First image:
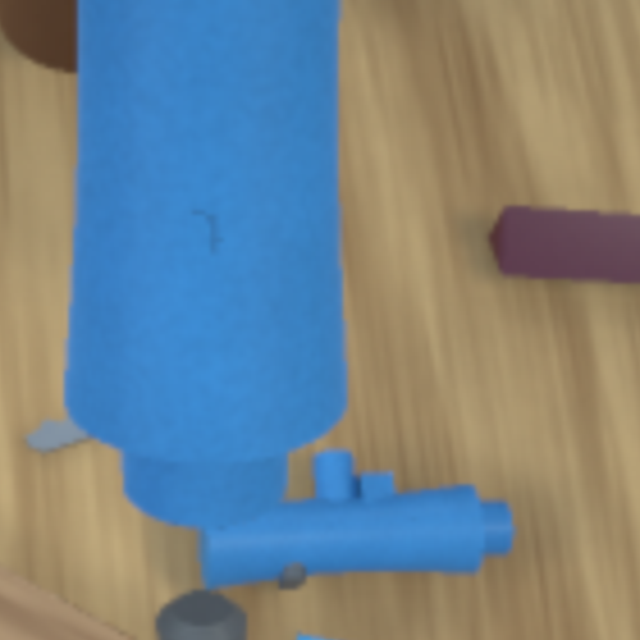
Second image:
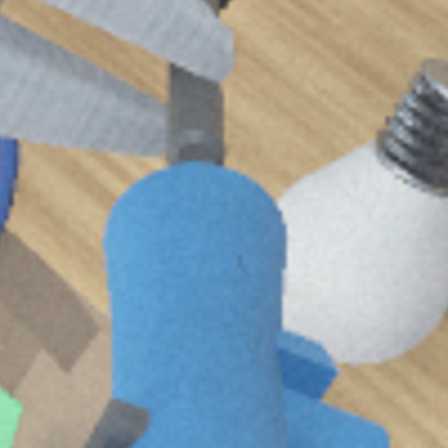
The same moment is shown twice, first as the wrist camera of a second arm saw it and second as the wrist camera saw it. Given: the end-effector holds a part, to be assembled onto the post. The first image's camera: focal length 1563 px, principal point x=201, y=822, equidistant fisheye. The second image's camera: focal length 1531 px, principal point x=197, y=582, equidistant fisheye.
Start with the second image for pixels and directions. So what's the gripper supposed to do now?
It's lined up and straight, so guide it straight on.
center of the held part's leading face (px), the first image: x=204, y=485
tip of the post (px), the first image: x=202, y=607
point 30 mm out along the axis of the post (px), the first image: x=204, y=261
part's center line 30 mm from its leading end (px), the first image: x=208, y=105
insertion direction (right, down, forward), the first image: [0.00, 0.71, 0.70]
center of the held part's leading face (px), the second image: x=195, y=207
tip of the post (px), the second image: x=195, y=159
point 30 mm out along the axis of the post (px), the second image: x=196, y=292
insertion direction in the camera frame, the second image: [0.00, -0.69, 0.72]
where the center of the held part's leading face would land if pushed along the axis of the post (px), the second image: x=195, y=160
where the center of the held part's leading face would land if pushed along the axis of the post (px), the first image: x=203, y=607
